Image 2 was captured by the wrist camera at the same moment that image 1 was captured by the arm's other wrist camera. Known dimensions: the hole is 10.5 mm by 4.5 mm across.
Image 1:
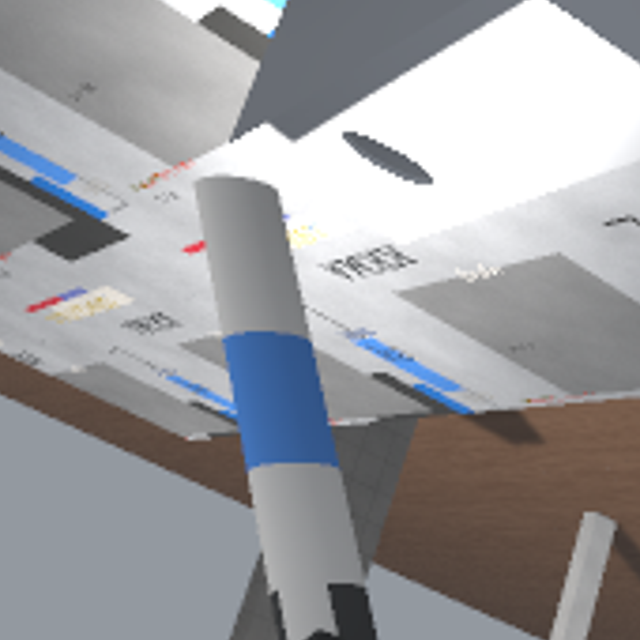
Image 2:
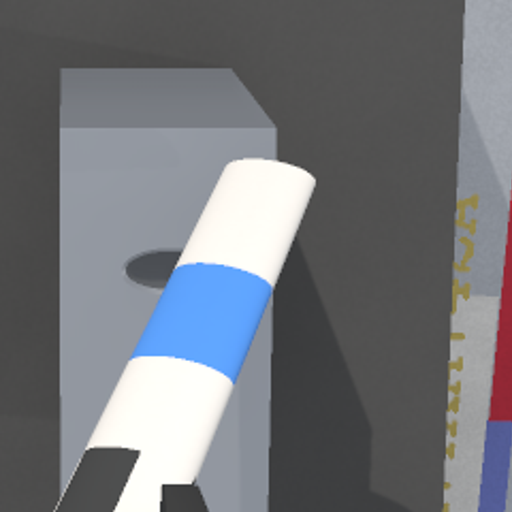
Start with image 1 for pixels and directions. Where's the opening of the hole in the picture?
(388, 159)

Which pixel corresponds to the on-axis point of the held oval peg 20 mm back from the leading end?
(270, 353)

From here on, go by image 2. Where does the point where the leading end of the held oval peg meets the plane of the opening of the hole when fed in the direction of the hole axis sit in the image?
(262, 165)

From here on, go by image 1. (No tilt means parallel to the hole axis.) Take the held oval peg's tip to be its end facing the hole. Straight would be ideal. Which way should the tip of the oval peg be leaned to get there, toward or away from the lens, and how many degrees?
Toward the lens, 15°

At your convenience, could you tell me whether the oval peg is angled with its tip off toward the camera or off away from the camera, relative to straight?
Away

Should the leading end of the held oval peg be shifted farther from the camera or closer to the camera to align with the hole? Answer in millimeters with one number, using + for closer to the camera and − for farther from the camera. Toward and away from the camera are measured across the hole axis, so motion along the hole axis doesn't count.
8

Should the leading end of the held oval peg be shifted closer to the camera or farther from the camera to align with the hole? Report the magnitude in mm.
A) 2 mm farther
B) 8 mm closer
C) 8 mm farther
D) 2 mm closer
B

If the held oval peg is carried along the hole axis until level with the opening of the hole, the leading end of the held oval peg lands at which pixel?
(255, 142)

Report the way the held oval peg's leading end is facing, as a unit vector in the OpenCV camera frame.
[-0.21, -0.86, 0.46]

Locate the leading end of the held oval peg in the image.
(236, 188)

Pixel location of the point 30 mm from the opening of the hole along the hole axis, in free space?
(293, 426)

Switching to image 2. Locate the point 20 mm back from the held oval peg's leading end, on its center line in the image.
(218, 289)

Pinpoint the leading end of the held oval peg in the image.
(269, 176)

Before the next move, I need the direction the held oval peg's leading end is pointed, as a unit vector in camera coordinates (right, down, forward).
[0.35, -0.51, 0.78]

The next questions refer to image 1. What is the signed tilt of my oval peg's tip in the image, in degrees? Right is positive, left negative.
-28°

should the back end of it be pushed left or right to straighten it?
left

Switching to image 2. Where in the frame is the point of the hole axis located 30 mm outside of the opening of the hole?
(194, 359)

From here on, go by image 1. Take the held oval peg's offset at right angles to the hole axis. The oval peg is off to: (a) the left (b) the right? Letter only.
a

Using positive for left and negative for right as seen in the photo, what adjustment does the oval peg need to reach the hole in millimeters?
-14 mm

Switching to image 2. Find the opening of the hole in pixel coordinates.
(172, 271)

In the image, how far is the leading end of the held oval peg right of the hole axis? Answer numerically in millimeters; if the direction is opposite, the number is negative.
10

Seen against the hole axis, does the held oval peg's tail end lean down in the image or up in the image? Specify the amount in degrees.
22° down

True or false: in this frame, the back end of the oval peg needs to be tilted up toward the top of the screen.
True
